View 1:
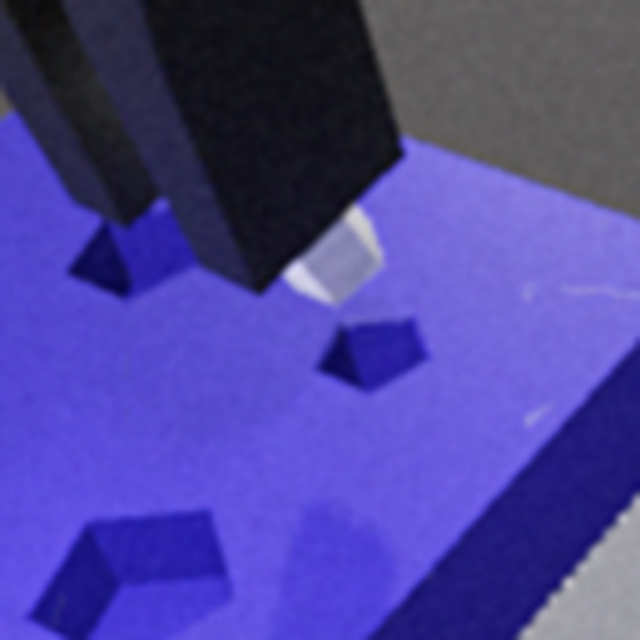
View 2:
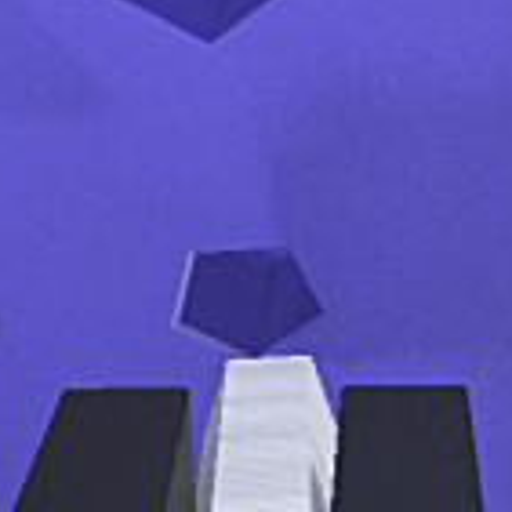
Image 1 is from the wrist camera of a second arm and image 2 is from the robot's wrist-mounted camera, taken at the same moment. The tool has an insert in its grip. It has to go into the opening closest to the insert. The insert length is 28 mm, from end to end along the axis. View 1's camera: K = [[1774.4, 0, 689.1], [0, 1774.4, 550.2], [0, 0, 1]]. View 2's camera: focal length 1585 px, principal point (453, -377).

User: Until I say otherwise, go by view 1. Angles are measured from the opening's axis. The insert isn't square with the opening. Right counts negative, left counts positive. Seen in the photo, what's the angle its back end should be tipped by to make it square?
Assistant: -17°
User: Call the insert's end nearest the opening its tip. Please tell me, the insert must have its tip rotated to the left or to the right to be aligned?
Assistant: To the left.
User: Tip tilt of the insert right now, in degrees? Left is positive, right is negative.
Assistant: -17°
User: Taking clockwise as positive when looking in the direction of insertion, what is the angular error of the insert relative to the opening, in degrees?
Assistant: 4°
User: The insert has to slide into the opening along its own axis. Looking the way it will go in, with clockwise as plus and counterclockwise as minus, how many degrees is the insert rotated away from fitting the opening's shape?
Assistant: +4°
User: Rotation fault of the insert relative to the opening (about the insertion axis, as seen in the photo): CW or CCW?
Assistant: CW
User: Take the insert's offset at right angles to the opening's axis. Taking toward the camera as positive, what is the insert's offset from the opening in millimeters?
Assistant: -2.9 mm
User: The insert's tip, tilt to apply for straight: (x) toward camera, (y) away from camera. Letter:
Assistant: x
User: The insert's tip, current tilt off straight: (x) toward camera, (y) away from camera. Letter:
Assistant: y
